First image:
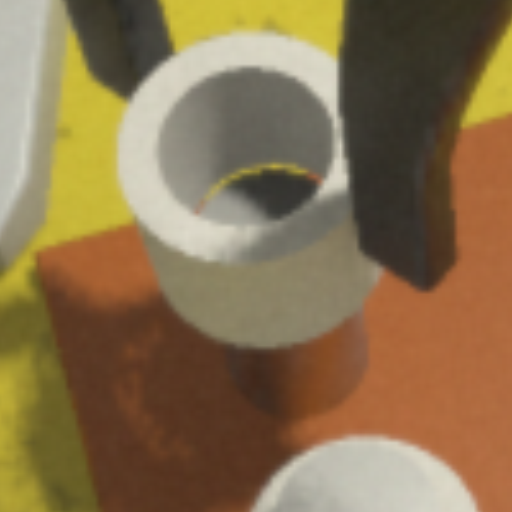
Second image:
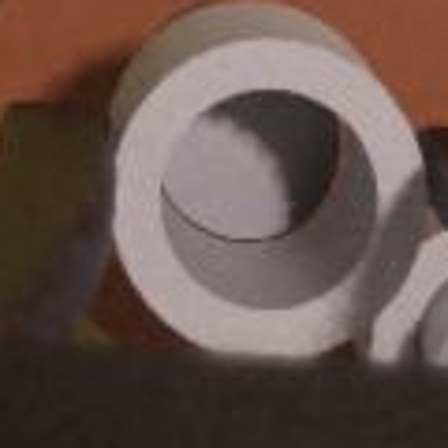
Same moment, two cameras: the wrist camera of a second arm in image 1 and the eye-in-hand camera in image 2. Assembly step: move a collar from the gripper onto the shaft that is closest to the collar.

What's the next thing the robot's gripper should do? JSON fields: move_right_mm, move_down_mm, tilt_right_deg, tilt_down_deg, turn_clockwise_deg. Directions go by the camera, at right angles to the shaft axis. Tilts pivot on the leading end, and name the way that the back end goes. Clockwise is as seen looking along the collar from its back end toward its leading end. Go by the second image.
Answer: {"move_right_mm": 0.0, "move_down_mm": 0.0, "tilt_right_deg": 0, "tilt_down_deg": 0, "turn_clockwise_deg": 0}
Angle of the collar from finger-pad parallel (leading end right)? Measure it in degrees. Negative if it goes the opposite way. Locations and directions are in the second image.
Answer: 0
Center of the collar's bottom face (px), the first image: (270, 238)
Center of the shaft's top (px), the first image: (270, 239)
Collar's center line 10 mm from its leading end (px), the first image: (256, 186)
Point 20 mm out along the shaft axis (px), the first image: (242, 128)
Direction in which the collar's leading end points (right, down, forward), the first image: [0.02, 0.40, 0.92]
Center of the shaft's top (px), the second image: (247, 143)
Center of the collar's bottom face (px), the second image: (247, 143)
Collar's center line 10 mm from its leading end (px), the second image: (259, 174)
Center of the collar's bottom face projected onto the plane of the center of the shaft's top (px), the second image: (247, 142)
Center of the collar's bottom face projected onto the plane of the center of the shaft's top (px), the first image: (270, 239)
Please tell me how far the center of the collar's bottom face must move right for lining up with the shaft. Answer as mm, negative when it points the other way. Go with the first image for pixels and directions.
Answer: 0.0
